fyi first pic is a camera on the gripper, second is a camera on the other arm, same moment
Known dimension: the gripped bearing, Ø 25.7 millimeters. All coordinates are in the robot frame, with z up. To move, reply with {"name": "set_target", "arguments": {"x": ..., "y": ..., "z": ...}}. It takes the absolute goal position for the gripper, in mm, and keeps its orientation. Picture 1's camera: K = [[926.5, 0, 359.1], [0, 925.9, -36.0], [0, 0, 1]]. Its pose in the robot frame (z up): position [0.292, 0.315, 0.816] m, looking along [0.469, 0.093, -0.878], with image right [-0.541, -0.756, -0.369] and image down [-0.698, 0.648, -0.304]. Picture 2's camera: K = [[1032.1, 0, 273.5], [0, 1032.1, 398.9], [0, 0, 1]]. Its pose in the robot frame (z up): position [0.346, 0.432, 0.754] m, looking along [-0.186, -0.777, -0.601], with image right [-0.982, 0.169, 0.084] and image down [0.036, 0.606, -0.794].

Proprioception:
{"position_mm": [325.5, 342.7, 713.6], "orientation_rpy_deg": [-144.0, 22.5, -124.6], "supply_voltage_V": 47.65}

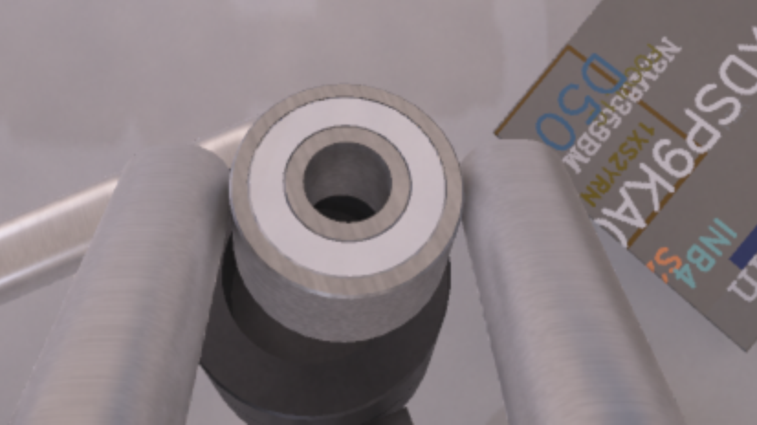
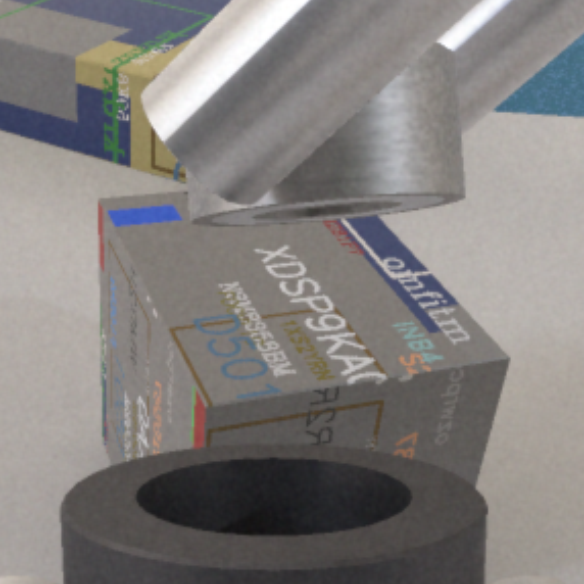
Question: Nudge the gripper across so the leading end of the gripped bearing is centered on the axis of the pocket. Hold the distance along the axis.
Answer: {"name": "set_target", "arguments": {"x": 330.9, "y": 344.4, "z": 714.5}}
